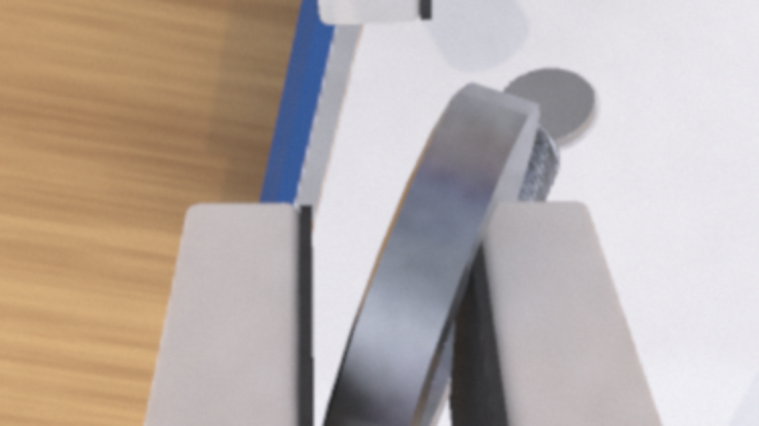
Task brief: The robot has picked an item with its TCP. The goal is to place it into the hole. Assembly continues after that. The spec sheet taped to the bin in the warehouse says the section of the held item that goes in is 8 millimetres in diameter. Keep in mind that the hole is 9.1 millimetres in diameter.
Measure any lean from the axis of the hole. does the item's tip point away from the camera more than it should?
yes
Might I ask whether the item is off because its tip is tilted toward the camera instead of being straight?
No
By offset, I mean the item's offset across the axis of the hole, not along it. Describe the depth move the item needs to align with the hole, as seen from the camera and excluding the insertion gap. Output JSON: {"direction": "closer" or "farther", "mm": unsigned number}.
{"direction": "farther", "mm": 2.7}
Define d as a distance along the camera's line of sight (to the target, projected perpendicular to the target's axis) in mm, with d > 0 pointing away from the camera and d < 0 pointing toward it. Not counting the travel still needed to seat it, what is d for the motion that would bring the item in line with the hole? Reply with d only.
2.7
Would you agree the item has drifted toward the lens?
Yes
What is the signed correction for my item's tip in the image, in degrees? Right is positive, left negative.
-13°
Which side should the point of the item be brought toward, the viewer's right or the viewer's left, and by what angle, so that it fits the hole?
The viewer's left, 13°
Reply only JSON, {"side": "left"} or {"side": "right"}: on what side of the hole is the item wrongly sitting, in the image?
{"side": "left"}
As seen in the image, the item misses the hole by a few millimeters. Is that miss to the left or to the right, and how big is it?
To the left, 3.5 mm
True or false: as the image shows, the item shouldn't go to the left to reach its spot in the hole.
True
